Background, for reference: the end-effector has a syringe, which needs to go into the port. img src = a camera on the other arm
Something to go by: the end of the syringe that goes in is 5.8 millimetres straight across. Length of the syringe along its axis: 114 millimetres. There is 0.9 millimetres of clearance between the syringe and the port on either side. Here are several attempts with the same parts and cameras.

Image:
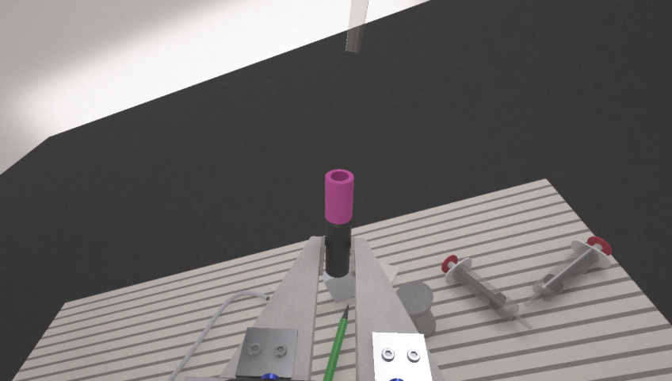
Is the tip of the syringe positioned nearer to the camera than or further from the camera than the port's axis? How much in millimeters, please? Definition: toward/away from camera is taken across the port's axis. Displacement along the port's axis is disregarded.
Nearer, 0.5 mm
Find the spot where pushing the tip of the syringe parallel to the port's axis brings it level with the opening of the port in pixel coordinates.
x=347, y=176
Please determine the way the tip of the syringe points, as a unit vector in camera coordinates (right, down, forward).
[-0.14, 0.93, 0.33]
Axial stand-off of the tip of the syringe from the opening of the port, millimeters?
48.8 mm

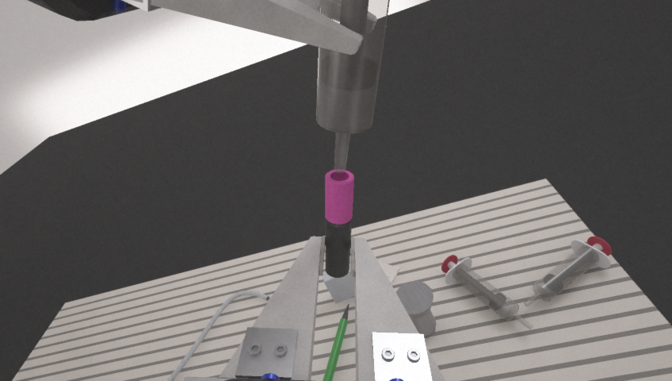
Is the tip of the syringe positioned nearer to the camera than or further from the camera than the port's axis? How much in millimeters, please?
Further, 2.1 mm
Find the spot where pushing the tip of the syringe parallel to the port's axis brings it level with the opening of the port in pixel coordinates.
x=339, y=173
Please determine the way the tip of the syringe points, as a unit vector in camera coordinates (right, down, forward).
[-0.07, 0.80, 0.60]
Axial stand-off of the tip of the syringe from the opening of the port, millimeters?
1.6 mm

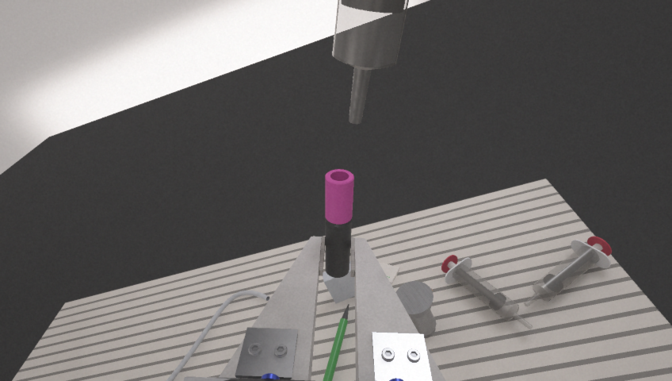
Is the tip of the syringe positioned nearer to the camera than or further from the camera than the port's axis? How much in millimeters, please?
Nearer, 3.0 mm
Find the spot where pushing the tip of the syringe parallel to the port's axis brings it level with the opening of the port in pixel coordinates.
x=352, y=180
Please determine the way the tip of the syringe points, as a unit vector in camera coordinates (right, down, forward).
[-0.11, 0.82, 0.57]
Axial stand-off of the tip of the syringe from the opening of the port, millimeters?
25.3 mm

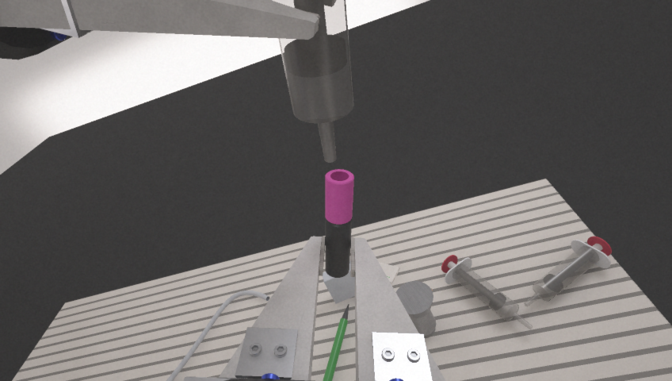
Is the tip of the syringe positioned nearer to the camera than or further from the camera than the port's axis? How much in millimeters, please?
Nearer, 3.0 mm
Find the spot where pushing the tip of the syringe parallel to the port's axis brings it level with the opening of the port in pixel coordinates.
x=330, y=179
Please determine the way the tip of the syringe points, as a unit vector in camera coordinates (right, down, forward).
[0.10, 0.74, 0.66]
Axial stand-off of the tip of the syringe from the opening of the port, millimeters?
9.5 mm

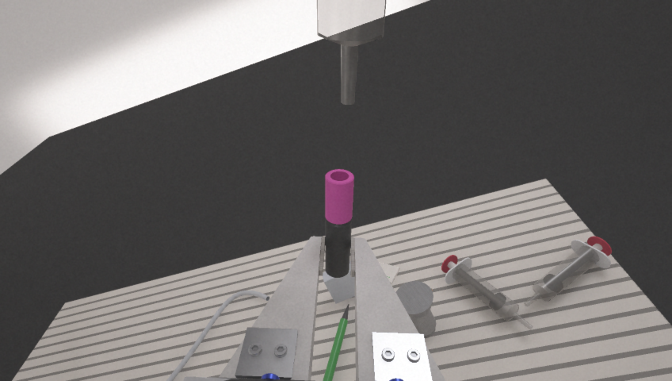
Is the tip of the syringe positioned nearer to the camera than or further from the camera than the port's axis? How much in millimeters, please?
Nearer, 3.0 mm
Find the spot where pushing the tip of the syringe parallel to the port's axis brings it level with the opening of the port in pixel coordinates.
x=345, y=180
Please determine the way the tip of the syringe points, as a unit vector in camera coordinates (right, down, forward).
[-0.02, 0.83, 0.55]
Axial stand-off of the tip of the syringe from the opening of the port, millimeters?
32.2 mm
